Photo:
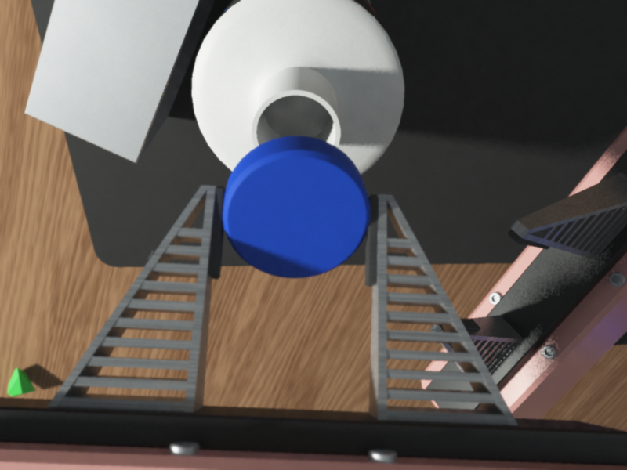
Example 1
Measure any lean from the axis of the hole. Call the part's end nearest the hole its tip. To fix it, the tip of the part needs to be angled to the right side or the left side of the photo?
It needs to be angled to the right side.

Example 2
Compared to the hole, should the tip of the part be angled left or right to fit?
Right.

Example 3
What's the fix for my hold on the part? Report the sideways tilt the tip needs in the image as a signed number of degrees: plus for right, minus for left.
4.1°

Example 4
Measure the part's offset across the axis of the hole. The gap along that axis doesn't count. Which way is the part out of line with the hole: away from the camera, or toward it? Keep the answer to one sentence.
It is out of line toward the camera.

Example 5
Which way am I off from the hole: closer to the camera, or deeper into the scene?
Closer to the camera.
